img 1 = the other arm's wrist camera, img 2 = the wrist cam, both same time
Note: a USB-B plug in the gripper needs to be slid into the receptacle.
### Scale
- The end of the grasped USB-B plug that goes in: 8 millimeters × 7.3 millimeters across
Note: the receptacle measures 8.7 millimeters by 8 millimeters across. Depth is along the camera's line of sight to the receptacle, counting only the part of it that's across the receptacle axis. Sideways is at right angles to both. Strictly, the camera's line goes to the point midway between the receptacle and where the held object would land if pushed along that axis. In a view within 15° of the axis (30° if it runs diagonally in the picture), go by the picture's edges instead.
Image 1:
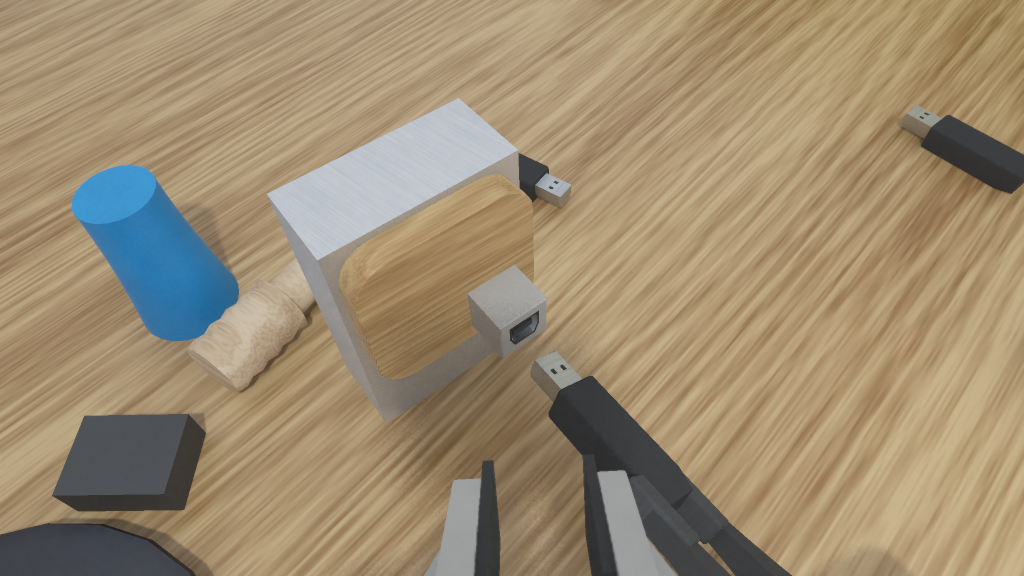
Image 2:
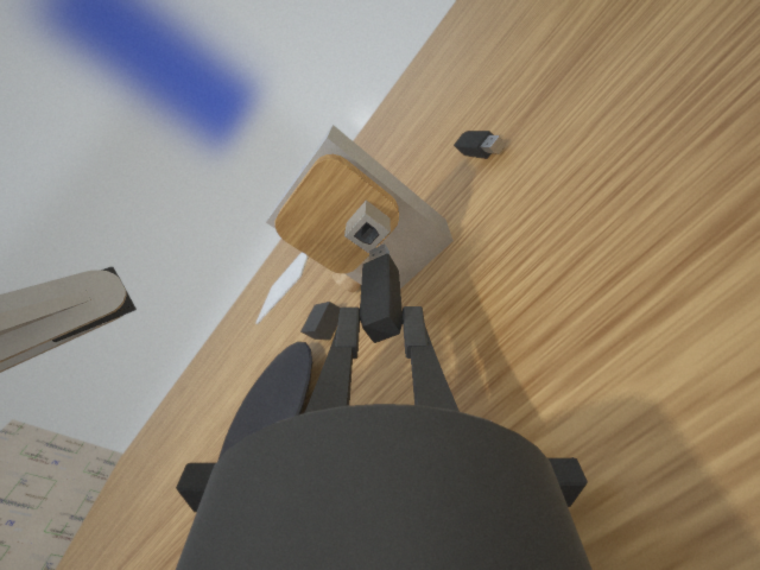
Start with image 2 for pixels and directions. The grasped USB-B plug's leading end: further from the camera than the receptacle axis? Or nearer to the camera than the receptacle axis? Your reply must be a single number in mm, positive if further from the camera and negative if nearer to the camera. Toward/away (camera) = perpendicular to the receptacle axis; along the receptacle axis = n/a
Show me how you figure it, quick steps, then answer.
Image 2: tip at (380, 252), receptacle at (367, 234)
Image 1: tip at (541, 363), receptacle at (524, 329)
Let g be the gap along the axis, d the offset away from image 2's camera, and s the offset to the right in image 2
s ≈ 6.4 mm
In image 2 it looks 8.0 mm out along the axis: 0.48 g + 0.87 d - 0.04 s = 8.0
In image 1 it looks 10.0 mm out along the axis: 0.9 g + 0.13 d + 0.42 s = 10.0
Solving: g = 7.3 mm, d = 5.4 mm
=> 5.4
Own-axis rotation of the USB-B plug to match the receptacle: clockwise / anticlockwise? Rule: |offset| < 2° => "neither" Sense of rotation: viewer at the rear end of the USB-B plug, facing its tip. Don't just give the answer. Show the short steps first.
Across its tip, its midline runs from (373, 256) to (388, 249)
Matched to the receptacle, that would run from (375, 258) to (386, 247)
So it's rolled about 22° clockwise
=> anticlockwise
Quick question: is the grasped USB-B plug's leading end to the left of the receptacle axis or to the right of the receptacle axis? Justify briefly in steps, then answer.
Tip at (380, 252), receptacle at (367, 234)
Gap along the axis ≈ 7.4 mm
Pushed straight in, it lands at (380, 244)
Its miss has a component of 13.5 px to the right
Scale that way ≈ 2.12 px/mm
Offset = 13.5 / 2.12 = 6.4 mm
=> right
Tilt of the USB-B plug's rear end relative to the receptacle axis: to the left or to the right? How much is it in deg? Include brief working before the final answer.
Tip at (380, 252)
50 mm back along its center line: (381, 329)
If it were straight, that would be at (381, 329)
The difference has a component of 0.0 px to the left
At about 2.91 px/mm, that's 0.0 / 2.91 = 0.0 mm
Its rear end leans asin(0.0 / 50) = 0° that way
=> 0°
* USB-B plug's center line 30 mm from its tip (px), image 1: (615, 445)
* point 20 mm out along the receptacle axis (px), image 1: (572, 380)
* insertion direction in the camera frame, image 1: [-0.61, -0.63, 0.49]
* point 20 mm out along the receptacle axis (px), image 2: (366, 257)
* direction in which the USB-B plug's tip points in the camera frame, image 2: [-0.01, -0.58, 0.81]
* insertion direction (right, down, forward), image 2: [-0.01, -0.58, 0.81]
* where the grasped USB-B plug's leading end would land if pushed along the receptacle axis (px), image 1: (524, 345)
